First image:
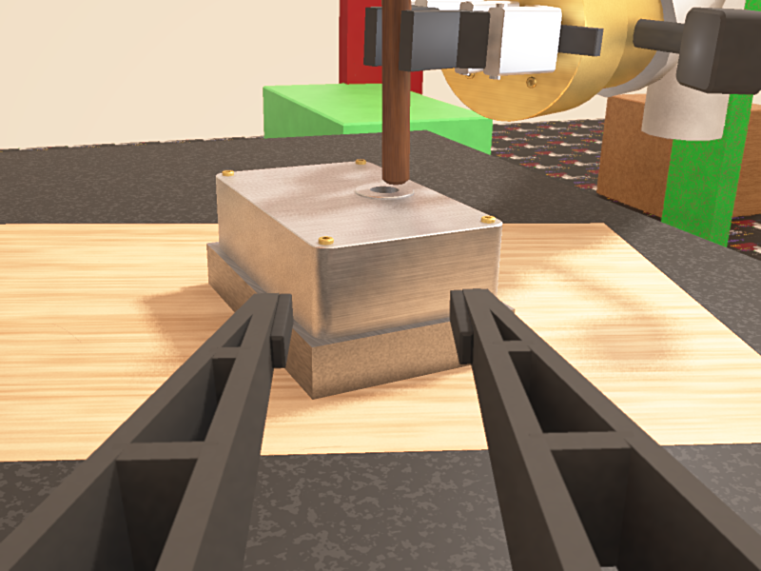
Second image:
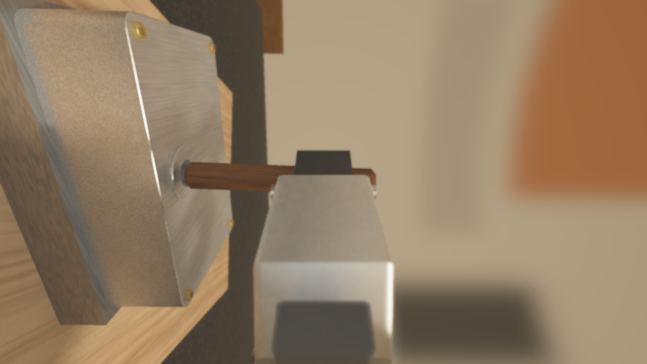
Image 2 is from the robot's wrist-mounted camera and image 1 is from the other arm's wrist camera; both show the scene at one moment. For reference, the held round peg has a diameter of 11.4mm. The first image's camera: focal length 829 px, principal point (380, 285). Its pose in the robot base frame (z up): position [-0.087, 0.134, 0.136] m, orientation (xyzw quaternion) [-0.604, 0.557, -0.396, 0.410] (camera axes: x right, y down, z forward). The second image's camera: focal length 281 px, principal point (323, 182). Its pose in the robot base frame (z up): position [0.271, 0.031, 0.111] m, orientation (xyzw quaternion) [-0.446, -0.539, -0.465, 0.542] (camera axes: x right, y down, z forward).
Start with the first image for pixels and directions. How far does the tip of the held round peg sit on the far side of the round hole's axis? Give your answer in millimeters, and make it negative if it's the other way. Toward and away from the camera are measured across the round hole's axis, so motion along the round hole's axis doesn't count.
2
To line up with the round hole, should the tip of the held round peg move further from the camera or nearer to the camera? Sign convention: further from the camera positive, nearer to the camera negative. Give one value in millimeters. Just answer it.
-2
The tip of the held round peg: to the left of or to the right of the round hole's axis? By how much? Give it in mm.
right, 5 mm
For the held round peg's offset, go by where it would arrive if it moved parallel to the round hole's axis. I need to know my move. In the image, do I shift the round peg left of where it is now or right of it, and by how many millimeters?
Left of it, 5 mm
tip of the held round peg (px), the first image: (395, 182)
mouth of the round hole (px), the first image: (384, 189)
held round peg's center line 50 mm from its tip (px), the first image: (396, 57)
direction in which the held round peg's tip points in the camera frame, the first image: [0.00, 0.94, 0.34]
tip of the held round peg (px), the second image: (188, 175)
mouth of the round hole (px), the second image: (187, 173)
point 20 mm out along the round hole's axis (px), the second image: (233, 174)
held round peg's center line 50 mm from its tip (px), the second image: (306, 179)
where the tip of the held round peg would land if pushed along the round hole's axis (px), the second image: (181, 175)
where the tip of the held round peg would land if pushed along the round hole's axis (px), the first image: (395, 189)
